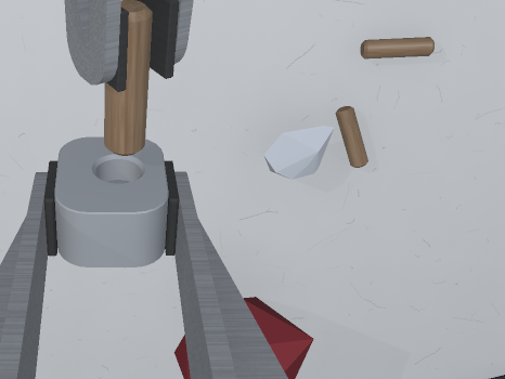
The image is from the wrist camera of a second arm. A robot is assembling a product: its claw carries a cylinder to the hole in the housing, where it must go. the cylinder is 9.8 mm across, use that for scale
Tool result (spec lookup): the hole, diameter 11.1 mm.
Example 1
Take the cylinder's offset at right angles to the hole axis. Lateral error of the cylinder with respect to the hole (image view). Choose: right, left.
Right
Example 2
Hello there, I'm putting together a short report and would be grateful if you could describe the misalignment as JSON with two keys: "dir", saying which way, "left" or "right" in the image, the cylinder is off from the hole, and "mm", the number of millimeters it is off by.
{"dir": "right", "mm": 1.3}
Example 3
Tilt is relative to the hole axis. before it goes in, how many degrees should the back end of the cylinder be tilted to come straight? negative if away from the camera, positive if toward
-2°
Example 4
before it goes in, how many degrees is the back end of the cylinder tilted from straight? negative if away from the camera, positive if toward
+2°
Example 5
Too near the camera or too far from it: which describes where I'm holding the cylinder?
Too far from it.
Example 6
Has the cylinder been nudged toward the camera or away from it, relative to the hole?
Away from it
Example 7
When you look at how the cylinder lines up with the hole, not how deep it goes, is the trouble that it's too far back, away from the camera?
Yes
